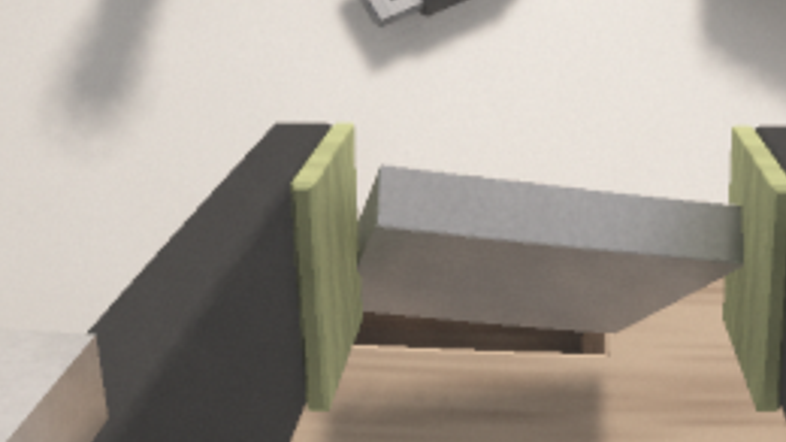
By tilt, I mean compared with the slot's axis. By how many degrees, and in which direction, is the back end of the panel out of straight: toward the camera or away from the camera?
6°, toward the camera
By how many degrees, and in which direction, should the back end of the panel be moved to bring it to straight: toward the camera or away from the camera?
6°, away from the camera
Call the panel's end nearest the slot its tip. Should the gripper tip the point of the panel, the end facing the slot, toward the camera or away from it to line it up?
Toward the camera
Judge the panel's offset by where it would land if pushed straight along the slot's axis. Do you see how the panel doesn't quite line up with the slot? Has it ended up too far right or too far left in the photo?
It's ended up too far right.
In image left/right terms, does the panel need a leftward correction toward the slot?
Yes
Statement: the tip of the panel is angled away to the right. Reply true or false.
false
